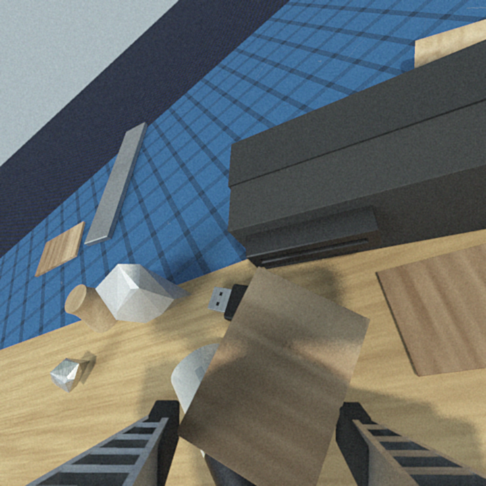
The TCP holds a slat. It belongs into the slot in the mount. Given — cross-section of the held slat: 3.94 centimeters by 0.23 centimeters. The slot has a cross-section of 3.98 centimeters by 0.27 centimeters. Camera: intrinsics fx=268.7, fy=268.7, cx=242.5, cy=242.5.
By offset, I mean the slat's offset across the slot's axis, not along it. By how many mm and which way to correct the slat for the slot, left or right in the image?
1 mm right
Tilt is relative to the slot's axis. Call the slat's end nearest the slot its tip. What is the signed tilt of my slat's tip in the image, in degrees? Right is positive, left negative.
27°
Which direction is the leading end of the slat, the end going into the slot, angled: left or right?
right
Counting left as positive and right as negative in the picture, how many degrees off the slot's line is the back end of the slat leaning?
27°
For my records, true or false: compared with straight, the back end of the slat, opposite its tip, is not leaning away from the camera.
False
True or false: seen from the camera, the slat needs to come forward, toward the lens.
False
